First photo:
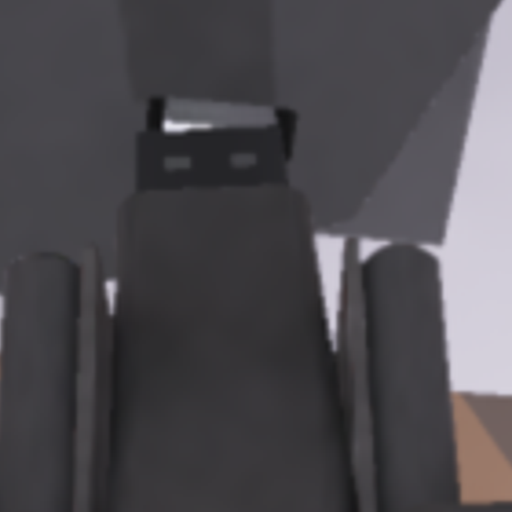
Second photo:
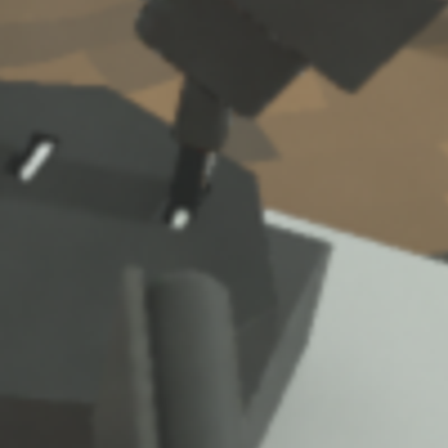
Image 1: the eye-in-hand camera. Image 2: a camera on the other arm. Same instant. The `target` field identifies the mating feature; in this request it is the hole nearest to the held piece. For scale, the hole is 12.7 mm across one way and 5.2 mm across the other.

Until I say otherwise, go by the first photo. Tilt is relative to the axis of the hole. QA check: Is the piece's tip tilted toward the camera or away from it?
The tip is tilted 2° toward the camera.
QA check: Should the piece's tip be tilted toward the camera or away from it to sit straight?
The tip should be tilted 2° away from the camera.
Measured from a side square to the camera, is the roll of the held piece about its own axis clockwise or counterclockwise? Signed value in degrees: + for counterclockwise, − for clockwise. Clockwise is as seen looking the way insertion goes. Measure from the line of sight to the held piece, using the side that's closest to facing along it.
-1
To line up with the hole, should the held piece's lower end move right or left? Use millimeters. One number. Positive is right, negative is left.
1
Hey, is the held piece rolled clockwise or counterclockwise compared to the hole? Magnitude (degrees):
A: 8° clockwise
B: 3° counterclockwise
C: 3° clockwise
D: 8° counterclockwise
D
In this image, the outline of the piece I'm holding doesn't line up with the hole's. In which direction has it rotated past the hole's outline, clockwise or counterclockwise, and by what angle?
Counterclockwise, 8°.
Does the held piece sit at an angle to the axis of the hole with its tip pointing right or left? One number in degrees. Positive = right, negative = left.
-3
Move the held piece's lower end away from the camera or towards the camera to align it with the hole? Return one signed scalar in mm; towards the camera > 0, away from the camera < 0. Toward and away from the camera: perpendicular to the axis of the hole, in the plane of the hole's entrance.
1
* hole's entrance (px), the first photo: (220, 130)
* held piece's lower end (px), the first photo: (209, 149)
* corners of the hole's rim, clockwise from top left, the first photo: (148, 95), (298, 109), (290, 163), (143, 150)
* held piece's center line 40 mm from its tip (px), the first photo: (230, 476)
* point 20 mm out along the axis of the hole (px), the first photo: (219, 255)
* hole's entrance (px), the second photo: (183, 201)
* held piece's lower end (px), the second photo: (187, 192)
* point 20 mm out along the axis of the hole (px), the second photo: (203, 89)
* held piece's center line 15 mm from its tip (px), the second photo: (207, 107)
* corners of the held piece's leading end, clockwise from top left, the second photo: (180, 167), (209, 175), (195, 217), (165, 209)
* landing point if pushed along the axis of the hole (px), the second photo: (185, 205)
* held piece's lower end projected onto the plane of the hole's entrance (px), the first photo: (209, 135)
